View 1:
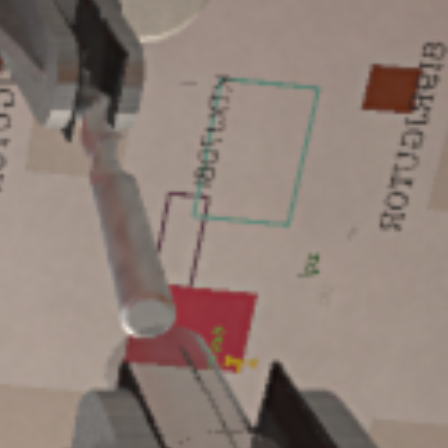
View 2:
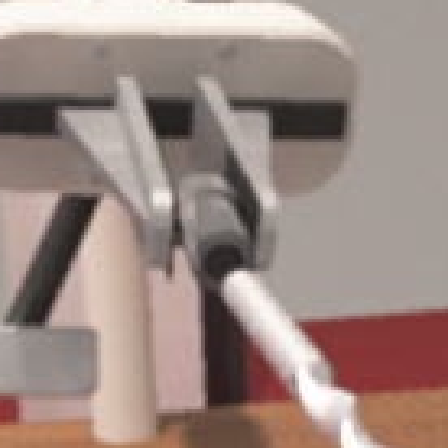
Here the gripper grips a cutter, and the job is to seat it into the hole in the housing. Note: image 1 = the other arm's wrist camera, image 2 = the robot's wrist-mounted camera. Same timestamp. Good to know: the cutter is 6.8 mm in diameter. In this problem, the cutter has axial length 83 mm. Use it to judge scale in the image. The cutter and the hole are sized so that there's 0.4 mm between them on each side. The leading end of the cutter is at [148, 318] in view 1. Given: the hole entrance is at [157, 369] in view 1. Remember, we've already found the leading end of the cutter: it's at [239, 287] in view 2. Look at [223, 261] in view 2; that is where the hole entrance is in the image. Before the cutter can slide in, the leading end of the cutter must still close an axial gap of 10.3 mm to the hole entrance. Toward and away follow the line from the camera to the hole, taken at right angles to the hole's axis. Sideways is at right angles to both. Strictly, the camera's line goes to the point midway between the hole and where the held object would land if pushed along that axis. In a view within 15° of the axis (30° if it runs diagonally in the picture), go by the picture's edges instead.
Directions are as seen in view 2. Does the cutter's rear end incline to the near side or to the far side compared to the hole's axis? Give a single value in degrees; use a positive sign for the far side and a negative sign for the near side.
+3
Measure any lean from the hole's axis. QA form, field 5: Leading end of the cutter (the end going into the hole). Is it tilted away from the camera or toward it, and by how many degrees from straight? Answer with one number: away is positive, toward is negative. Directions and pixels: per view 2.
-3°
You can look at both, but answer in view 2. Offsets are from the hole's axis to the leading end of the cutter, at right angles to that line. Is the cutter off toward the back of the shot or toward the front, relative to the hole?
Toward the back
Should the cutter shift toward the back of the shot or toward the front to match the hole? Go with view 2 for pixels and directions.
Toward the front
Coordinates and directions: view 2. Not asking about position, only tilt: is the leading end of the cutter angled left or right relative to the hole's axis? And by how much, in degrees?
Left, 6°
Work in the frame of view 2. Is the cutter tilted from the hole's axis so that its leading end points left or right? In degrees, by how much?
Left, 6°
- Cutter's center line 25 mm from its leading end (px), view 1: [125, 228]
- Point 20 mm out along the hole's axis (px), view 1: [117, 286]
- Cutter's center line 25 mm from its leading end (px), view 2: [285, 346]
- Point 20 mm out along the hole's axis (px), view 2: [241, 303]
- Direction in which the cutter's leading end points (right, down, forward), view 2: [-0.13, -0.48, 0.87]
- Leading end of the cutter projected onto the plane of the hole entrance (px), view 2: [230, 266]
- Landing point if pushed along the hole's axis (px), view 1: [171, 363]
